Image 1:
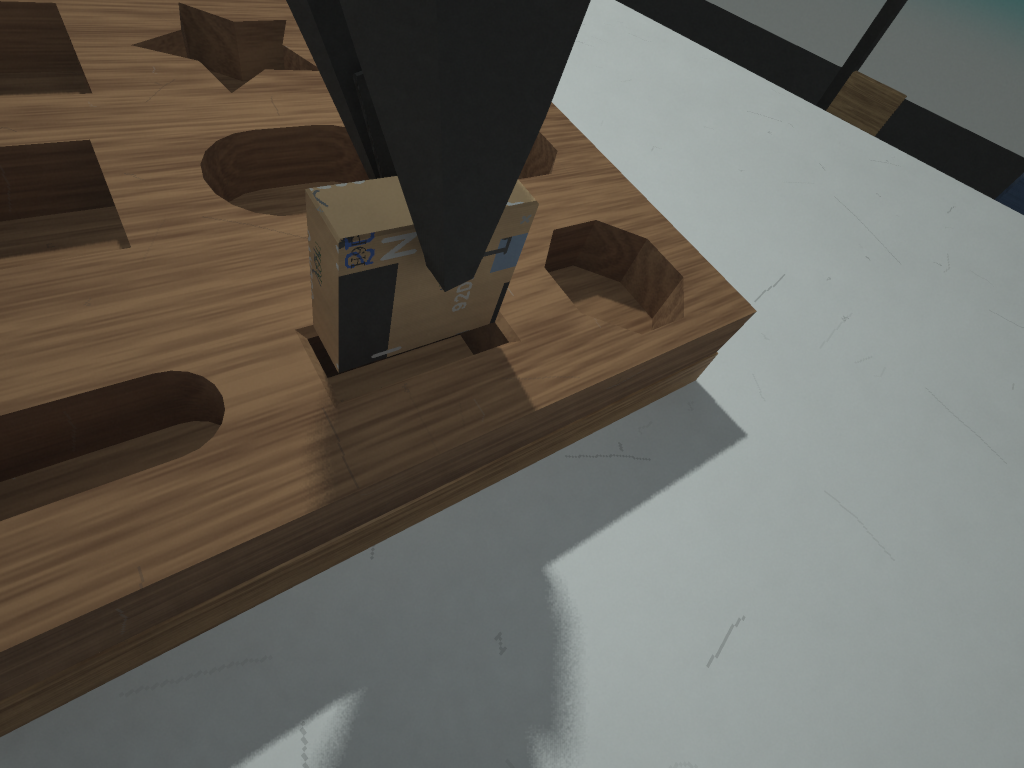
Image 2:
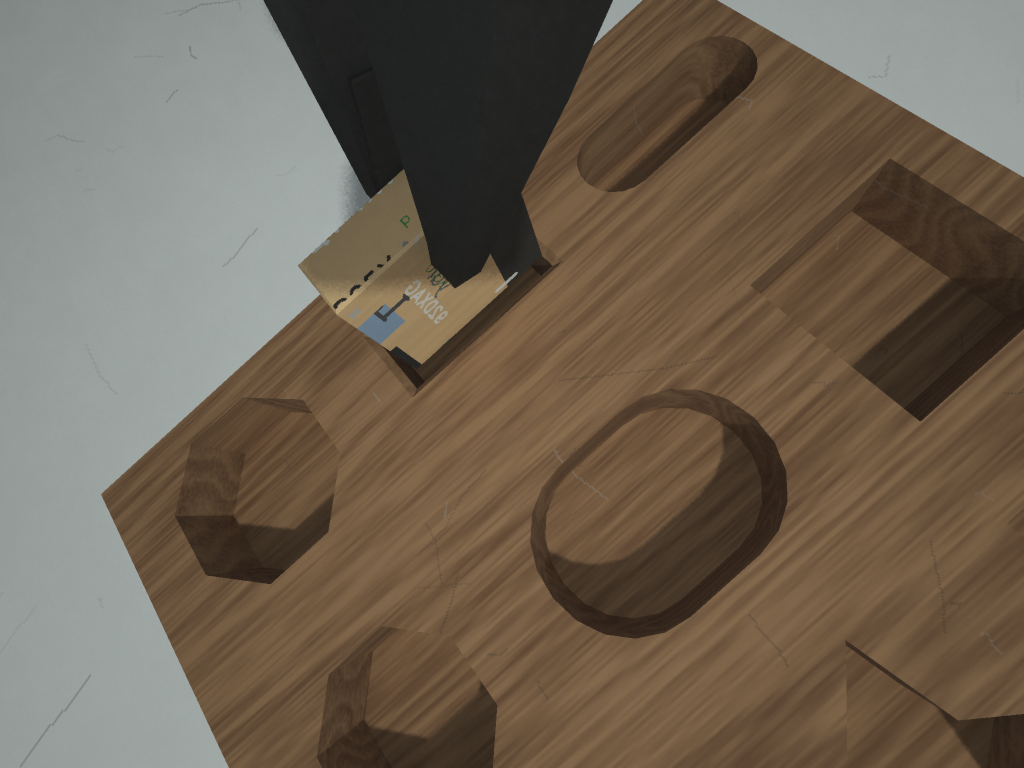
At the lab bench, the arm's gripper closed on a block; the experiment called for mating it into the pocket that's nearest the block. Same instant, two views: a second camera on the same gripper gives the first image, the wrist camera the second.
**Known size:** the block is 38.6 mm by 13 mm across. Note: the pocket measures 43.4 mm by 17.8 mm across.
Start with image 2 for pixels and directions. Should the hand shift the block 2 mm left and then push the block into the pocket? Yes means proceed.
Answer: Yes. It's already straight, so go ahead.

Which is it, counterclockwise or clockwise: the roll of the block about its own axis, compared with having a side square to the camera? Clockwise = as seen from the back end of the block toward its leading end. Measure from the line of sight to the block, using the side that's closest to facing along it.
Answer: counterclockwise
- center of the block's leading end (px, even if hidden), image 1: (409, 325)
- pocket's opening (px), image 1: (415, 335)
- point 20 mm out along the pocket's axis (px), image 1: (427, 273)
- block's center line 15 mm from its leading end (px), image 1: (417, 278)
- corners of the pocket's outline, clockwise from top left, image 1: (306, 333), (474, 286), (511, 337), (340, 397)
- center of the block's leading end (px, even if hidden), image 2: (462, 294)
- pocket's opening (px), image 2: (459, 299)
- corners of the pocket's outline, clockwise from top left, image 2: (372, 335), (503, 216), (551, 261), (413, 386)
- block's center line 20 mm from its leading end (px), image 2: (431, 253)
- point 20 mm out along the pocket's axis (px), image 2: (428, 260)
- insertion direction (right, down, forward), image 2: [0.23, 0.25, 0.94]
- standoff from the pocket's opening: 3 mm
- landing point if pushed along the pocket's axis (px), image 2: (466, 299)
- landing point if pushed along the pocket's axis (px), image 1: (408, 333)
